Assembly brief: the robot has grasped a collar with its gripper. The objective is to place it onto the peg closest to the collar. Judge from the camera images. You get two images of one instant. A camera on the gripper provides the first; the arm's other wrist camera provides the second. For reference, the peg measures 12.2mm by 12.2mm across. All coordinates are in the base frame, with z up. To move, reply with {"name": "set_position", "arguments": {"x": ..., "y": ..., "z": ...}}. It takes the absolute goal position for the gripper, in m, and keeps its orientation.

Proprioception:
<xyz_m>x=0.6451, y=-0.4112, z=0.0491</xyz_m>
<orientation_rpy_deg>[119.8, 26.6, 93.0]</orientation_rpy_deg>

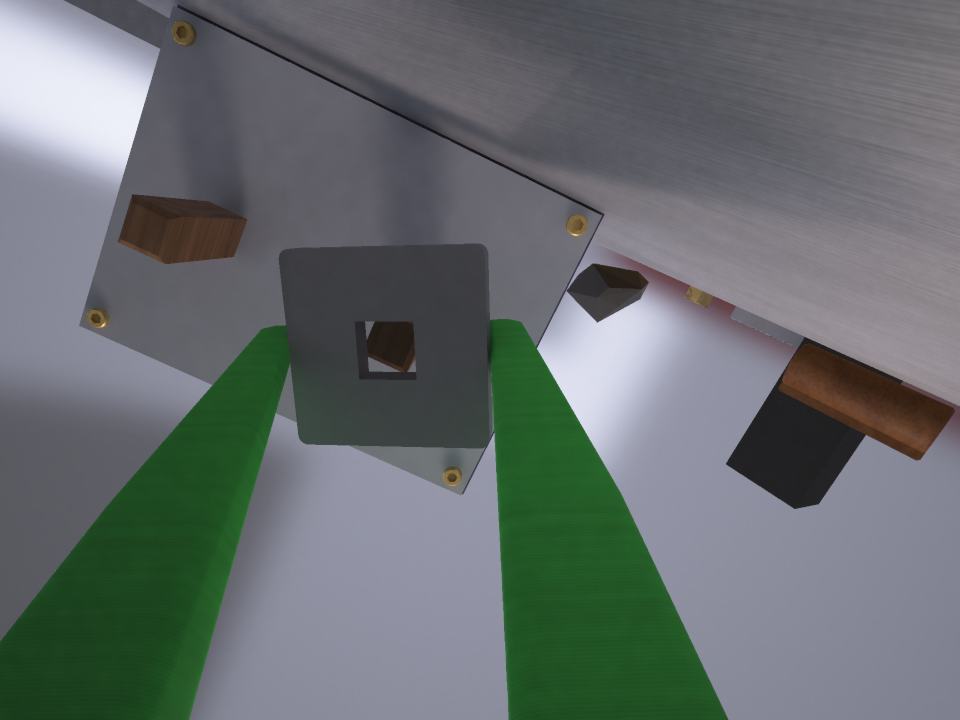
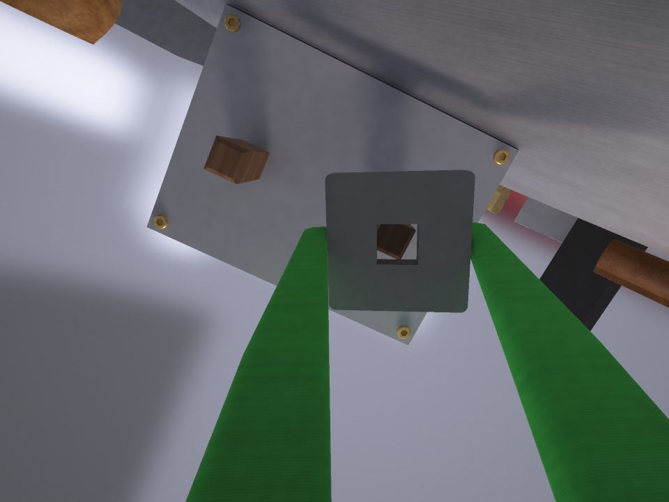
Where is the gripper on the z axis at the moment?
0.0491 m
